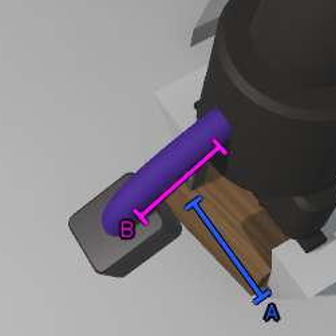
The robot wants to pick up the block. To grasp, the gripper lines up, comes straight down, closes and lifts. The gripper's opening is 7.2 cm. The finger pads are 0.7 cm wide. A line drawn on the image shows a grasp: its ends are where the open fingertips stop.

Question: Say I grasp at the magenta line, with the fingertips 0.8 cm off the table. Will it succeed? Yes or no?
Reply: Yes
